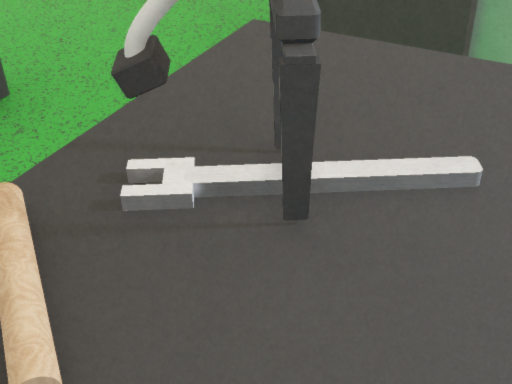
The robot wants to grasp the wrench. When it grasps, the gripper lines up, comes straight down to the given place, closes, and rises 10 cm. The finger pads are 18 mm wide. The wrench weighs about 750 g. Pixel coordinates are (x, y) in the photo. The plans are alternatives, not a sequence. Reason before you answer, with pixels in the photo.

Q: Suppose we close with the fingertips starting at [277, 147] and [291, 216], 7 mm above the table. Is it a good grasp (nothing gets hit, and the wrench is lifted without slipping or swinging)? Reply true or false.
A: Way in: clear.
The fingers overlap it by 7 mm from their tips.
Width at the pads: 22 mm
Once gripped, the pads press on it head-on.
Weight: about 750 g
Center of mass: [286, 178], 2 mm horizontally from the middle of where it's gripped
The pads can hold that.
Answer: true

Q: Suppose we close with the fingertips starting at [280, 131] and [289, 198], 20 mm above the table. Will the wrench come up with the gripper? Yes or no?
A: Way in: clear.
Between the pads: nothing. They close 7 mm short of it.
Answer: No

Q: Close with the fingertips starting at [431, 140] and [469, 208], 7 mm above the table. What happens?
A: Way in: clear.
The fingers overlap it by 6 mm from their tips.
Width at the pads: 22 mm
Once gripped, the pads press on it head-on.
Weight: about 750 g
Center of mass: [286, 178], 126 mm horizontally from the middle of where it's gripped
That's more twist than the pads can resist.
Answer: It swings in the fingers, since they grip too far from its center of mass.

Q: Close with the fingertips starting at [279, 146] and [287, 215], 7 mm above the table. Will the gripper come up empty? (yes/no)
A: Way in: clear.
The fingers overlap it by 6 mm from their tips.
Width at the pads: 22 mm
Once gripped, the pads press on it head-on.
Weight: about 750 g
Center of mass: [286, 178], 3 mm horizontally from the middle of where it's gripped
The pads can hold that.
Answer: no

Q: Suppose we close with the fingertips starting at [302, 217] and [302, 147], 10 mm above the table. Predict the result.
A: Way in: clear.
The fingers overlap it by 3 mm from their tips.
Width at the pads: 23 mm
Once gripped, the pads press on it head-on.
Weight: about 750 g
Center of mass: [286, 178], 12 mm horizontally from the middle of where it's gripped
The pads can hold that.
Answer: It's held firmly, and lifts cleanly.

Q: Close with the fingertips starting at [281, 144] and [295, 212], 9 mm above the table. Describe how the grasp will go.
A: Way in: clear.
The fingers overlap it by 4 mm from their tips.
Width at the pads: 22 mm
Once gripped, the pads press on it head-on.
Weight: about 750 g
Center of mass: [286, 178], 1 mm horizontally from the middle of where it's gripped
The pads can hold that.
Answer: It's held firmly, and lifts cleanly.
